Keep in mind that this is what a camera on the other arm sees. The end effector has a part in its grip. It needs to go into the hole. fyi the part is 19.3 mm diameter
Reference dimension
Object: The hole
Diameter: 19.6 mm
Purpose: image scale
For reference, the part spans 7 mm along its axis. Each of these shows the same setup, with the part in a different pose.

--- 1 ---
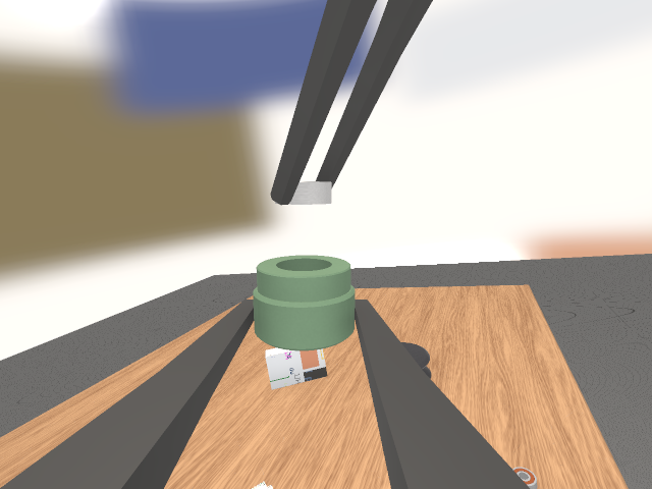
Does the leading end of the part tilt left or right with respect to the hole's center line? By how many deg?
0°
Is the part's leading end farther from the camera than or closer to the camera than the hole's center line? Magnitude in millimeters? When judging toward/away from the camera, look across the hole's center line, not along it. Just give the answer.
0.0 mm
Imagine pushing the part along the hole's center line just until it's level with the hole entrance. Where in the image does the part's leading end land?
[304, 264]
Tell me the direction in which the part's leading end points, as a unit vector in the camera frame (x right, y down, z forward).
[0.00, 0.99, 0.17]

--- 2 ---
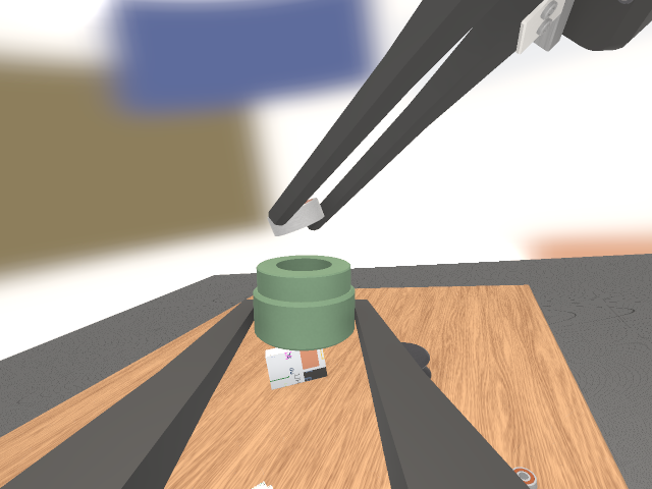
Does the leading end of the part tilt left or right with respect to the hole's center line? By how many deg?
21° right
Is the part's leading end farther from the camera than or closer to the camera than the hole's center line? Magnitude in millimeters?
4.9 mm farther
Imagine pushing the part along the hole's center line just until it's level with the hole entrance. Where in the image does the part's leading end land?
[300, 261]
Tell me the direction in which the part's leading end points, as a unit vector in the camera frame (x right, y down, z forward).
[0.36, 0.91, 0.20]

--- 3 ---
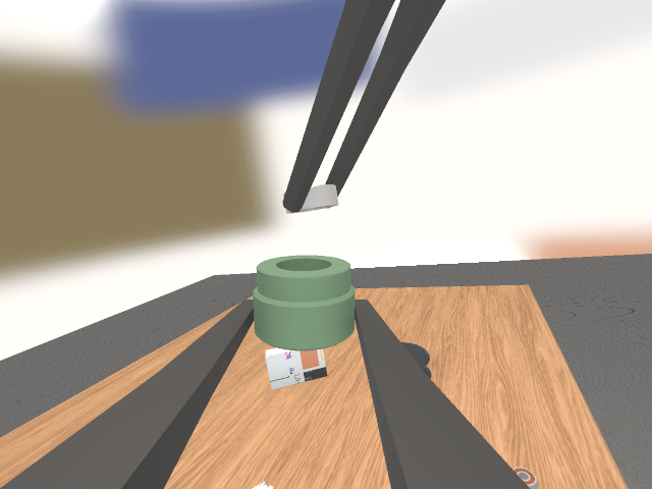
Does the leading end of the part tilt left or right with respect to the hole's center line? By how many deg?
9° right
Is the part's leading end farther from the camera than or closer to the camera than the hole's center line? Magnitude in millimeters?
6.5 mm farther
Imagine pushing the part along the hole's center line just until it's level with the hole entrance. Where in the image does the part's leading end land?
[313, 260]
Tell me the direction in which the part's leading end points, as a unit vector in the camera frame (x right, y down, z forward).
[0.16, 0.98, 0.06]

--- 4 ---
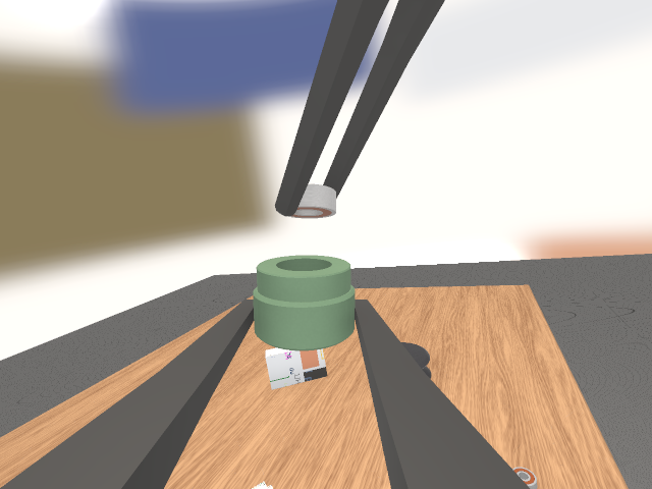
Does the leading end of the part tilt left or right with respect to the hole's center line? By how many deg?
1° left
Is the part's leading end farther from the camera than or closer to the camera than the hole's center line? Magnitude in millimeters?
3.3 mm closer
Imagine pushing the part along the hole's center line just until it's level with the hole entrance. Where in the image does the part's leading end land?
[307, 266]
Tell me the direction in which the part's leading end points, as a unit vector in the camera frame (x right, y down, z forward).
[0.00, 0.99, -0.12]

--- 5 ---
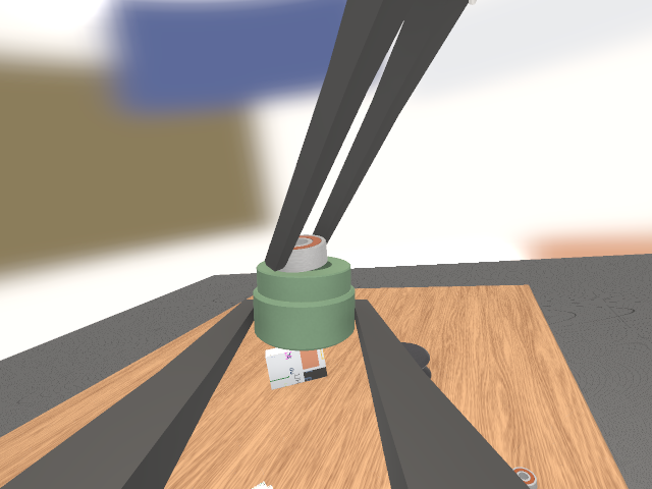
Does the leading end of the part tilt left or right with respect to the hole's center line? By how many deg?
5° right
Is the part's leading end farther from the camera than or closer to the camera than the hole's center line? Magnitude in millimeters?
3.0 mm closer
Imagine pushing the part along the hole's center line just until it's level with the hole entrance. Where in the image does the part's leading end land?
[299, 266]
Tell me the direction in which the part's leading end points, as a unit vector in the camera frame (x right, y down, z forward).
[0.07, 0.95, 0.29]
